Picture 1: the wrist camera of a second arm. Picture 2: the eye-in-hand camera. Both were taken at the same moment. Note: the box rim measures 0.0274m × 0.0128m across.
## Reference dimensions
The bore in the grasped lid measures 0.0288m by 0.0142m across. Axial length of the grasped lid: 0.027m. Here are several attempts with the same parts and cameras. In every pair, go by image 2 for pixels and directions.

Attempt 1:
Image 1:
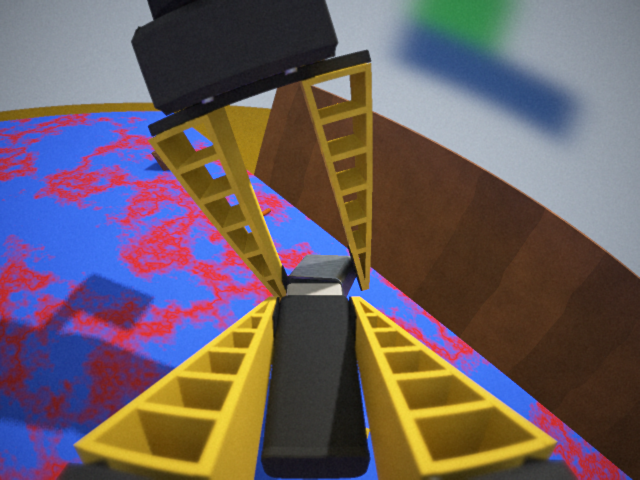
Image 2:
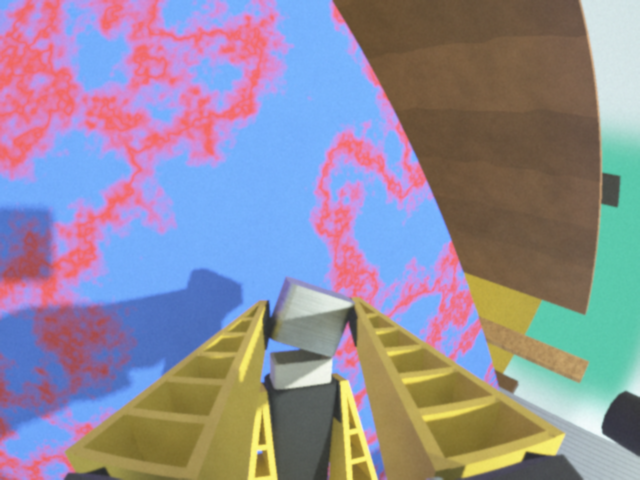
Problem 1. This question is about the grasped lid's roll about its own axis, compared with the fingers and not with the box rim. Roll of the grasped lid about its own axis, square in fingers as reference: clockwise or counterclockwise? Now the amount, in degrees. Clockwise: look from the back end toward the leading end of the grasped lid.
counterclockwise, 10.4°
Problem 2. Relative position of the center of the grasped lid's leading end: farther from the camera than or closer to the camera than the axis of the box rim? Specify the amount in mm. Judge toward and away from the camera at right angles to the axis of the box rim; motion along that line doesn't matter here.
farther, 2.3 mm

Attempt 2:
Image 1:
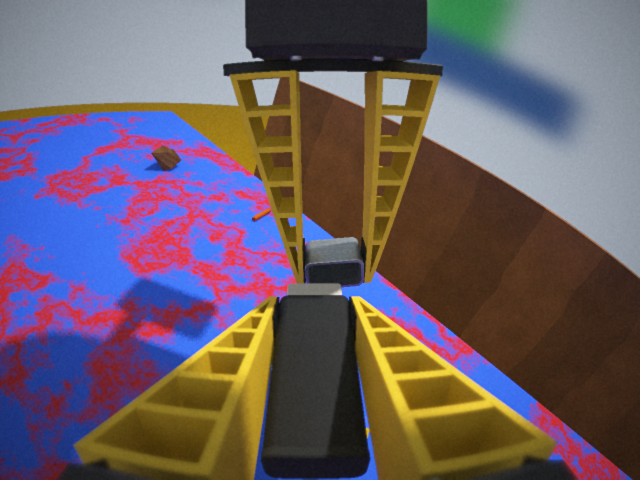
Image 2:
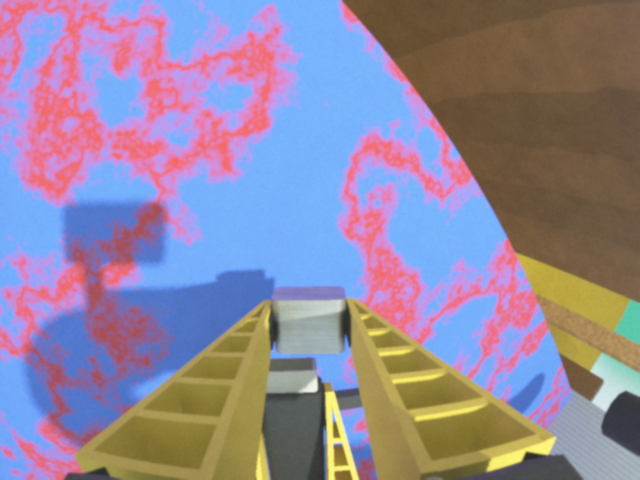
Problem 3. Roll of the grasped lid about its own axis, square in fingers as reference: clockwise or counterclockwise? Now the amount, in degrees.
clockwise, 4.0°
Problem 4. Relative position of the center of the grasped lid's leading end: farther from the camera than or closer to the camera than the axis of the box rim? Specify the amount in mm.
closer, 3.5 mm

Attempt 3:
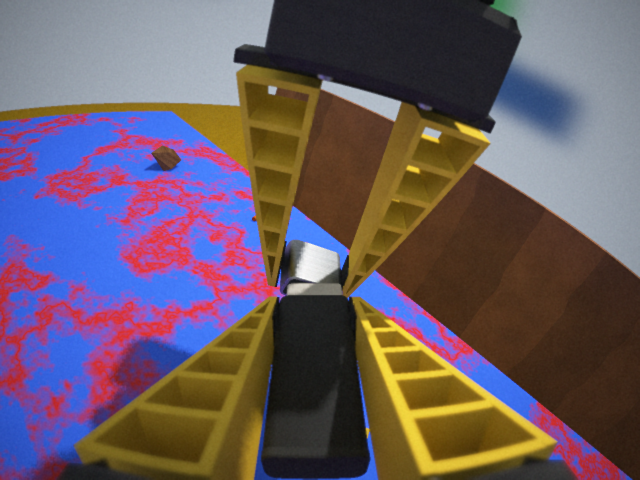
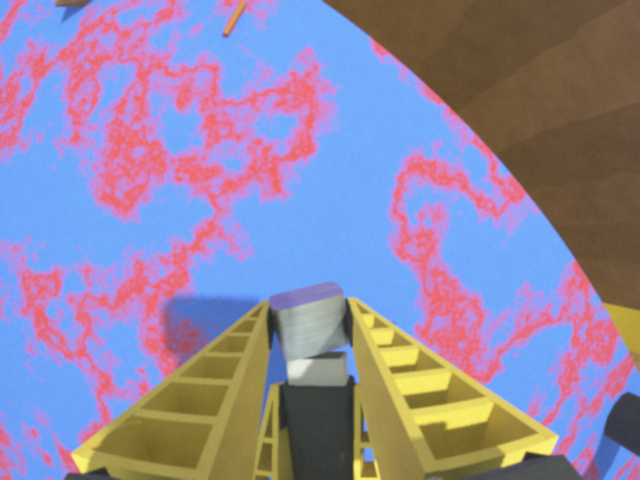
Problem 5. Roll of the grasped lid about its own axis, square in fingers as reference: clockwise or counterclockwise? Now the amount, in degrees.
counterclockwise, 14.6°
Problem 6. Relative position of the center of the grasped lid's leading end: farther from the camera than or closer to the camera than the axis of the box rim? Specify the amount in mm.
farther, 2.7 mm

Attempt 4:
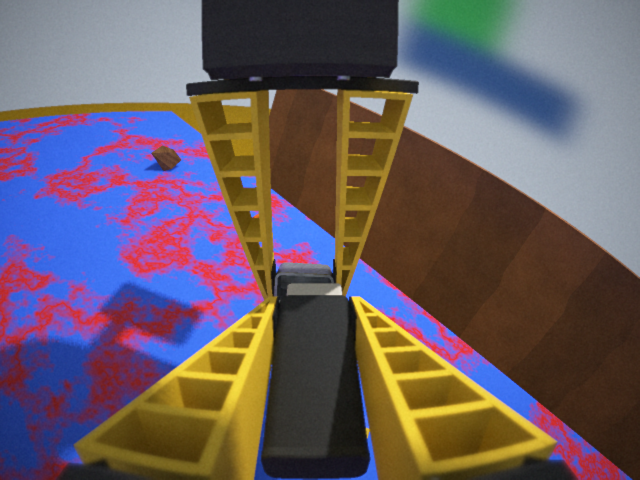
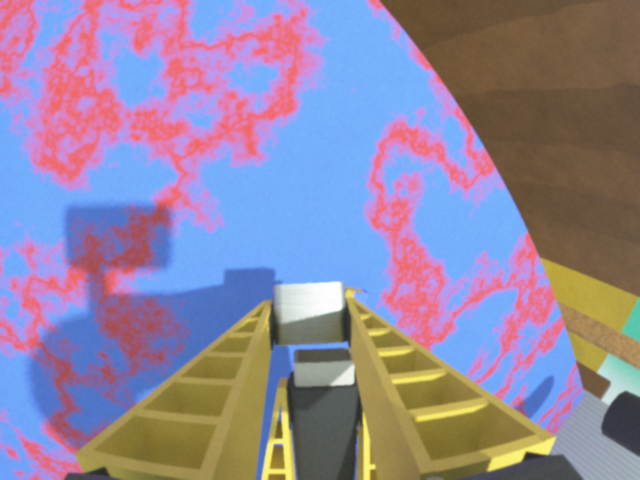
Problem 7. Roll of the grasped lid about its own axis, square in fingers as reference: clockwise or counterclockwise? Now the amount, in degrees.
counterclockwise, 3.3°
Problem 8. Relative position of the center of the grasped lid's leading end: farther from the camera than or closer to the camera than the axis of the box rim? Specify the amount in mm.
farther, 1.5 mm

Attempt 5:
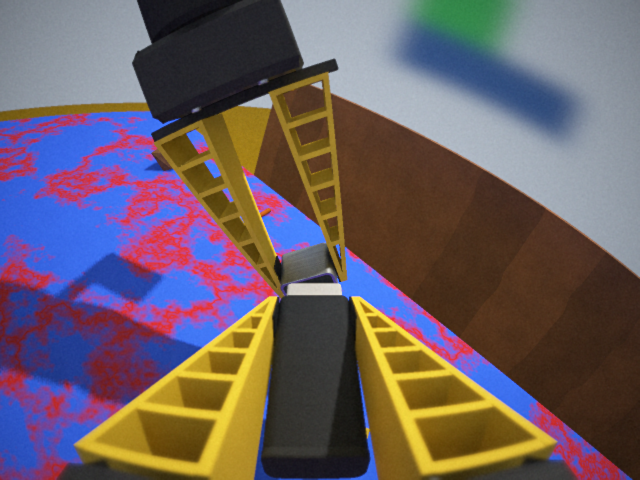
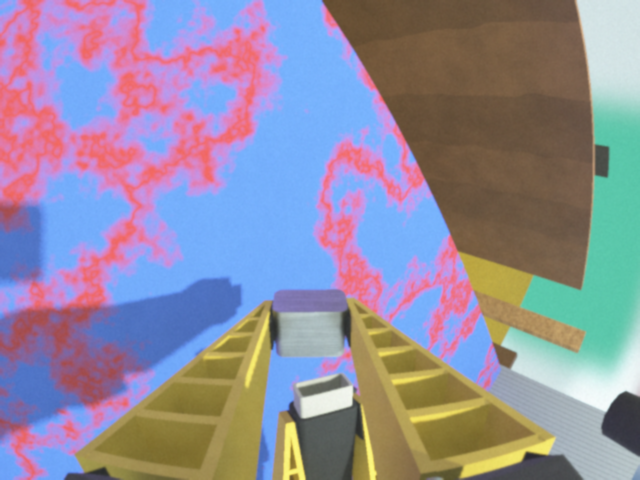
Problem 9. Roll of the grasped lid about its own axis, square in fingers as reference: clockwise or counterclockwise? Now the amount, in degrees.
clockwise, 0.2°
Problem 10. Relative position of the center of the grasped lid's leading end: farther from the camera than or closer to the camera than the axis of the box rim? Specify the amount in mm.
farther, 8.0 mm

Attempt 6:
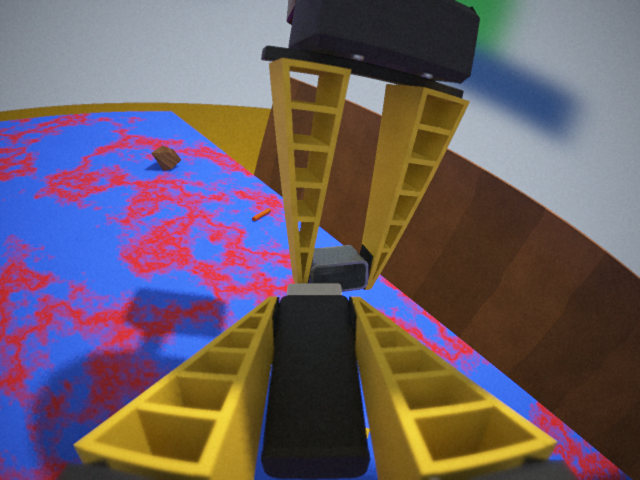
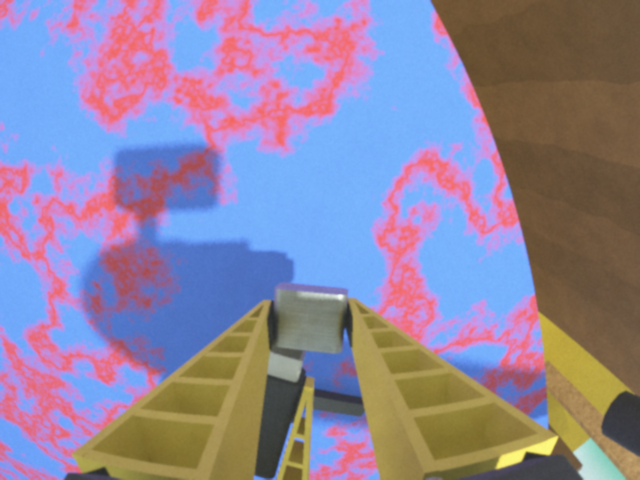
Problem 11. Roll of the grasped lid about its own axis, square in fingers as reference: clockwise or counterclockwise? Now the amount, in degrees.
clockwise, 8.2°
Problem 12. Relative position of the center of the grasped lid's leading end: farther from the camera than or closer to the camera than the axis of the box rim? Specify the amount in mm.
closer, 4.7 mm
